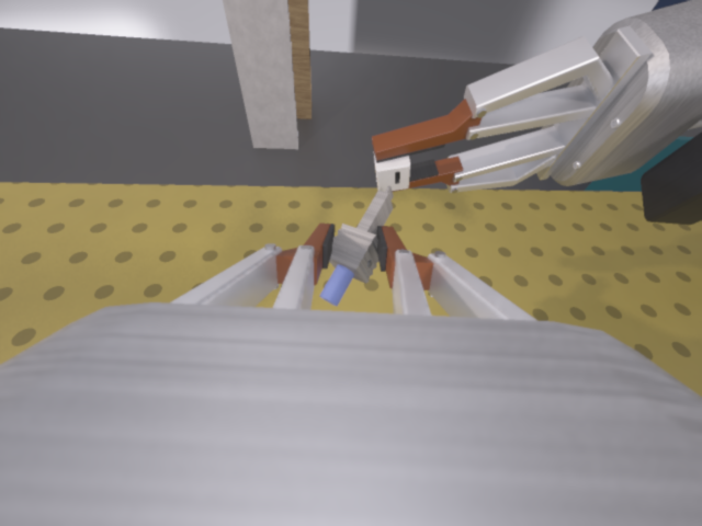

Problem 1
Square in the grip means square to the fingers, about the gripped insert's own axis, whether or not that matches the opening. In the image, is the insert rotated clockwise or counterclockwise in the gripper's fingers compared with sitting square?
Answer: counterclockwise

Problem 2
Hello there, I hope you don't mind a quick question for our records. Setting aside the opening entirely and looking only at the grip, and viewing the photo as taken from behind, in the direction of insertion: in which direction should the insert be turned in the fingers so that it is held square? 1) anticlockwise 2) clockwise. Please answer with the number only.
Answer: 2

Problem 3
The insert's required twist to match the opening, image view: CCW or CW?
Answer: CW

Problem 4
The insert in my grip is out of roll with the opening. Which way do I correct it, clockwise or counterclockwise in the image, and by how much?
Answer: Clockwise, by 9°.

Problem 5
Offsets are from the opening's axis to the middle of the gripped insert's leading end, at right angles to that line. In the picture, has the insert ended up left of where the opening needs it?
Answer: Yes

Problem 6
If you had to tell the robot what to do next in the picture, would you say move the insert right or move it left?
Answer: I'd say move it right.

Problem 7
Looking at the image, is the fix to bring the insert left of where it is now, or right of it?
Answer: The fix is to bring it right.

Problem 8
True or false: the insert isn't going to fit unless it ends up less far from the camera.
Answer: True

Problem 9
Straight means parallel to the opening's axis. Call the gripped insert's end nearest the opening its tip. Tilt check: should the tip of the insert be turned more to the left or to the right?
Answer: left
